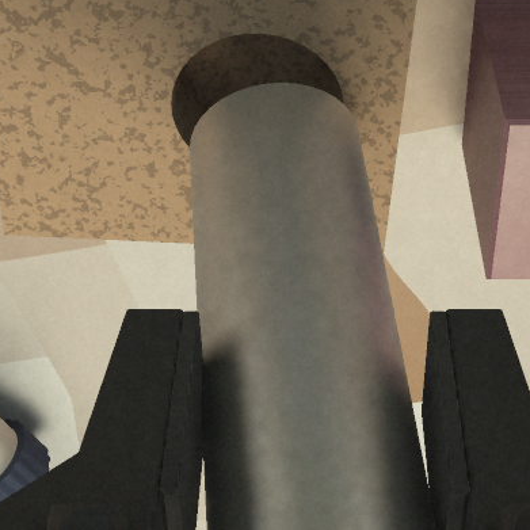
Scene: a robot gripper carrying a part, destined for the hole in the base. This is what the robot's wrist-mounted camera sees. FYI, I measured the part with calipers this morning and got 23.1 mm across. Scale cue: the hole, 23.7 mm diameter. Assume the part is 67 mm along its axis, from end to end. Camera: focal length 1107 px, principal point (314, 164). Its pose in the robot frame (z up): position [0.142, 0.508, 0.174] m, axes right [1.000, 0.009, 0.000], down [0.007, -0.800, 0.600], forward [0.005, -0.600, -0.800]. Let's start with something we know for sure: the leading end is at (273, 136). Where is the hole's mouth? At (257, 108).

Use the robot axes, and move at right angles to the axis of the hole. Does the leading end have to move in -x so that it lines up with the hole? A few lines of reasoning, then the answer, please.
Move right ≈ -2.5 mm, along [1.00, -0.07, 0.00]
Move away from the camera ≈ -3.0 mm, along [-0.07, -1.00, 0.00]
x: -2.5 × 1.0 + -3.0 × -0.07 = -2.3 mm
So: Yes
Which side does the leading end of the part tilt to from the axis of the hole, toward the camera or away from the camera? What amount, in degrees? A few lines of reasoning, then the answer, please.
Leading end at (273, 136)
50 mm back along its center line: (313, 465)
If it were straight, that would be at (259, 422)
The difference has a component of 47.4 px away from the camera
At about 6.26 px/mm, that's 47.4 / 6.26 = 7.6 mm
Its back end leans asin(7.6 / 50) = 9° that way, so its leading end points toward the camera
So: 9° toward
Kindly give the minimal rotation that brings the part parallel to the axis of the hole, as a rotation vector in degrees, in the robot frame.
[-9, -6, 0]
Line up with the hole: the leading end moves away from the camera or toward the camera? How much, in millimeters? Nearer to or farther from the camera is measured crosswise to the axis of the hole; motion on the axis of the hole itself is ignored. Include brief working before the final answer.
Leading end at (273, 136), hole at (257, 108)
Gap along the axis ≈ 2.0 mm
Pushed straight in, it lands at (274, 127)
Its miss has a component of 18.0 px away from the camera
Scale that way ≈ 5.97 px/mm
Offset = 18.0 / 5.97 = 3.0 mm
So: 3.0 mm toward
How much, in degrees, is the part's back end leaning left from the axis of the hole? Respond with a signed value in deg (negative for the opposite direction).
-7
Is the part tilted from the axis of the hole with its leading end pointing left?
Yes
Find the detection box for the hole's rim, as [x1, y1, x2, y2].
[171, 33, 343, 176]
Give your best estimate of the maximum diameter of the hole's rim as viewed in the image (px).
172
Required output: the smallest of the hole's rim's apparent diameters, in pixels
142
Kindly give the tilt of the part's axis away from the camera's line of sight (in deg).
45
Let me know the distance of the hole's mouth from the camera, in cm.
15.2 cm
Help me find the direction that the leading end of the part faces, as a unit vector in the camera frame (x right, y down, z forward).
[-0.11, -0.72, 0.69]
